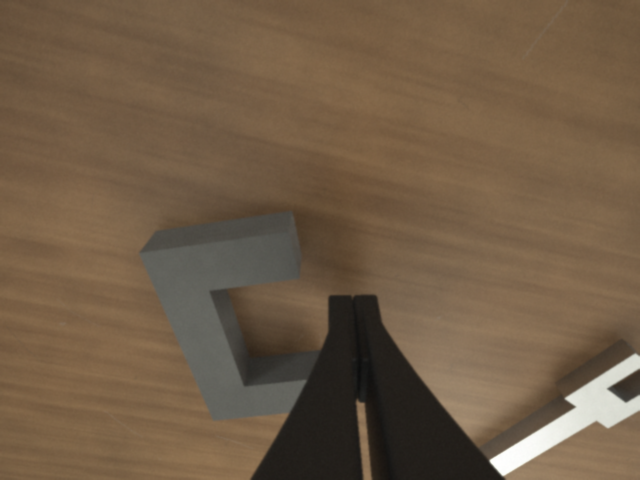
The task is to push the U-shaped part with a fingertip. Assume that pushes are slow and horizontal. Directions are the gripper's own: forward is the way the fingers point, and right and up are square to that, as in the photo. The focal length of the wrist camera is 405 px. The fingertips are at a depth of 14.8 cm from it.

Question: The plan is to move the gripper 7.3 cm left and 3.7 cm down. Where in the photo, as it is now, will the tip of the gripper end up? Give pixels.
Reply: (171, 386)

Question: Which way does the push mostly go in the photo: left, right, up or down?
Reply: left

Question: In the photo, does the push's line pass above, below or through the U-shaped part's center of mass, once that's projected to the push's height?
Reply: Below it

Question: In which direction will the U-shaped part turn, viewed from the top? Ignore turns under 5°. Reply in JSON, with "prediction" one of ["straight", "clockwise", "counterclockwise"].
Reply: {"prediction": "clockwise"}
